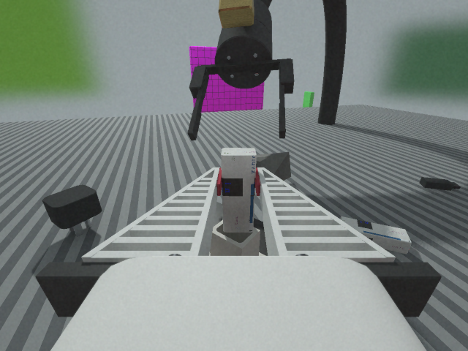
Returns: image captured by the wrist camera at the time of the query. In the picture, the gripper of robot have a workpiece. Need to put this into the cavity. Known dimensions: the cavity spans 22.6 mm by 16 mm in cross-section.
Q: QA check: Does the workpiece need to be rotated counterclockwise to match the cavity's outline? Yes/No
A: No

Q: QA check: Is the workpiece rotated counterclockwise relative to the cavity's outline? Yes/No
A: Yes

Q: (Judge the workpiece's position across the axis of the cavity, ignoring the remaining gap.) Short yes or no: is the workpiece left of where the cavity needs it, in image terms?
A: No

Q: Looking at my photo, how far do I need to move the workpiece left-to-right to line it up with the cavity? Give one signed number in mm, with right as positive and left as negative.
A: -2.5 mm

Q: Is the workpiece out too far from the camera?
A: Yes
